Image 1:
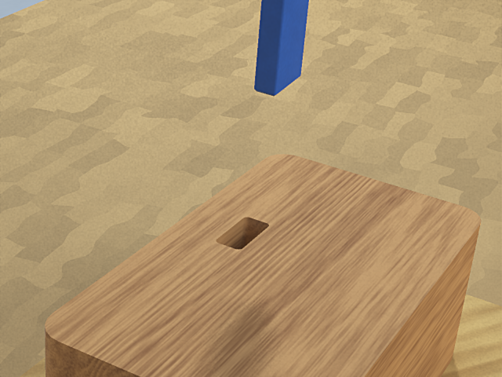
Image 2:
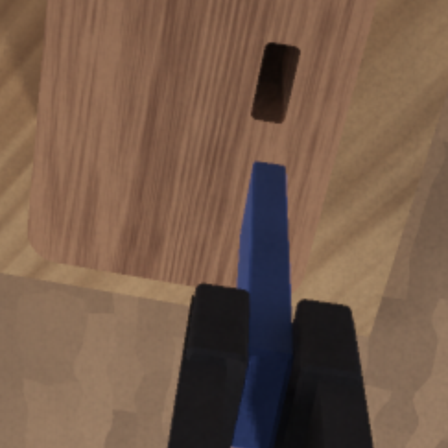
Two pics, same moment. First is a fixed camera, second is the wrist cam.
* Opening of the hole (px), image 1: (243, 232)
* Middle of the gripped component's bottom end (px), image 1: (277, 84)
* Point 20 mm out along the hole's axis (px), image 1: (249, 159)
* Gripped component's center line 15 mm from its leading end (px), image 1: (283, 25)
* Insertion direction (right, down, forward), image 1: [-0.08, 0.89, 0.45]
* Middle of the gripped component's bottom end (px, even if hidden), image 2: (262, 200)
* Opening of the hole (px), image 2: (275, 83)
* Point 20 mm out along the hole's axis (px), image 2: (276, 116)
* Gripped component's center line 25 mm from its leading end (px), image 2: (261, 255)
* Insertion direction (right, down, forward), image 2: [0.10, -0.57, 0.82]
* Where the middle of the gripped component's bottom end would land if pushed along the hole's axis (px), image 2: (262, 132)
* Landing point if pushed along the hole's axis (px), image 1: (264, 217)

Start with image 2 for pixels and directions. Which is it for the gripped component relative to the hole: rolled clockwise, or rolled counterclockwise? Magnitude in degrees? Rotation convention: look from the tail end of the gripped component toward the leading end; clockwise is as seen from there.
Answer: 2° counterclockwise

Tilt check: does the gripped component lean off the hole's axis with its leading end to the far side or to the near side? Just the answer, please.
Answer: Far side

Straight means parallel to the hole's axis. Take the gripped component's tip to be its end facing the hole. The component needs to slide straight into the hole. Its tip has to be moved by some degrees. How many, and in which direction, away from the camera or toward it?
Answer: 3 degrees, toward the camera.

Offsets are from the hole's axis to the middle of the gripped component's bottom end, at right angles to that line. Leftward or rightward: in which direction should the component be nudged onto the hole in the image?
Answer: Rightward

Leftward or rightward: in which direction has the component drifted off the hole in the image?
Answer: Leftward

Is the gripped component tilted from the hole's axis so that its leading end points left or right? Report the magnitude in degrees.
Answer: 0°

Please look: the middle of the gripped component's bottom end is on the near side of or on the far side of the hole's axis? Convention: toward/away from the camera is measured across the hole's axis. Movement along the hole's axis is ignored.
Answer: Far side

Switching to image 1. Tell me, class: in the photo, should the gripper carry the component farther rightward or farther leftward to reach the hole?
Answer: It should carry it farther leftward.

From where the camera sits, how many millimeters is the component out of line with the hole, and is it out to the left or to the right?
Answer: 5.0 mm, to the right
